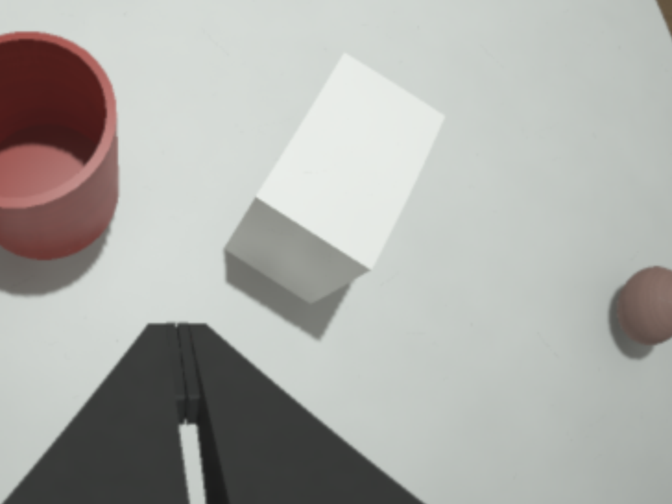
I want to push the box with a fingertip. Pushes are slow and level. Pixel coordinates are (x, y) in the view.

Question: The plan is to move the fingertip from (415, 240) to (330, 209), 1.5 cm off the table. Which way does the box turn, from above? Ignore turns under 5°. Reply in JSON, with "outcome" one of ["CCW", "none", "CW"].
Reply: {"outcome": "none"}
